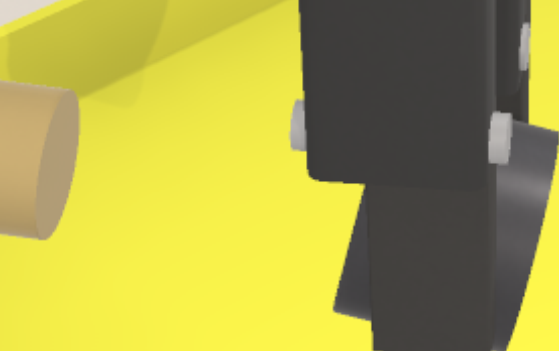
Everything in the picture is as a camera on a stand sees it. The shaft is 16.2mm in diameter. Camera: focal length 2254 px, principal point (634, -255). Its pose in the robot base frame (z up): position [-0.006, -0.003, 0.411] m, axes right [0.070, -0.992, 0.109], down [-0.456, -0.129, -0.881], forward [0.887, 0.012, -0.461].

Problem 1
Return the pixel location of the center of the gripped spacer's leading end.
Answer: (362, 199)
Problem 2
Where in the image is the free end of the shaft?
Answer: (58, 164)
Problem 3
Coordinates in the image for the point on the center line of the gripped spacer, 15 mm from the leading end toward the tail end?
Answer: (496, 232)
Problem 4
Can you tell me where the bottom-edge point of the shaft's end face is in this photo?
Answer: (44, 240)
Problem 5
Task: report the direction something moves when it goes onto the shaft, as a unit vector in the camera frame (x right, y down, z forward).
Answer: [-0.99, -0.13, 0.01]
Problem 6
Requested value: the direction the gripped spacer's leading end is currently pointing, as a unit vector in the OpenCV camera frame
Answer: [-0.97, -0.25, -0.06]
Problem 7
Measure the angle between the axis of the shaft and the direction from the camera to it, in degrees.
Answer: 77 deg
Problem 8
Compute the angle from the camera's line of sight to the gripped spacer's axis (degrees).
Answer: 89 deg
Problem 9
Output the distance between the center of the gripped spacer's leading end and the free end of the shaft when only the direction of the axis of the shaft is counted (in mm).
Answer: 33.3 mm
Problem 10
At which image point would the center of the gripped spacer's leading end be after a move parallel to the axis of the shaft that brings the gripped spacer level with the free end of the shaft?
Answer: (56, 158)
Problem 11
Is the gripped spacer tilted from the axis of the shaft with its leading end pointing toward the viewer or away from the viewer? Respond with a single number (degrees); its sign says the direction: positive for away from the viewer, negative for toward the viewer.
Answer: -5
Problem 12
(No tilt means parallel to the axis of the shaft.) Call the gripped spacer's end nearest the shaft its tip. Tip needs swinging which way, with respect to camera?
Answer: Away from the camera.
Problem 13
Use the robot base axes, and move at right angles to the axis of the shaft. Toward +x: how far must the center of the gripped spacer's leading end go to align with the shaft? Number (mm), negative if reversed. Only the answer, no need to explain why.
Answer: 0.6
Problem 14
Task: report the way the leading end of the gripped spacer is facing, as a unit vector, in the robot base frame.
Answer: [0.00, 0.99, 0.14]
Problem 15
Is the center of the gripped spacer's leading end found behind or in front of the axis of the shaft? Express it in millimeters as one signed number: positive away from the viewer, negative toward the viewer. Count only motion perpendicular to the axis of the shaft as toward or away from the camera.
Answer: -1.2
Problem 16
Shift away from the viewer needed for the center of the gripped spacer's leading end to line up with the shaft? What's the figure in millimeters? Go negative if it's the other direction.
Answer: 1.2
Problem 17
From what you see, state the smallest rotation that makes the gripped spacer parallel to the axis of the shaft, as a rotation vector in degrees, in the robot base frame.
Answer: [-8, 0, 0]
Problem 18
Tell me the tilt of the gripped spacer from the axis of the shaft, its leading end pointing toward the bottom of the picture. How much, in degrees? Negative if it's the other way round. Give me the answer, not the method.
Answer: -6
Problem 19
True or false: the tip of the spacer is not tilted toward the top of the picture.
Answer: False
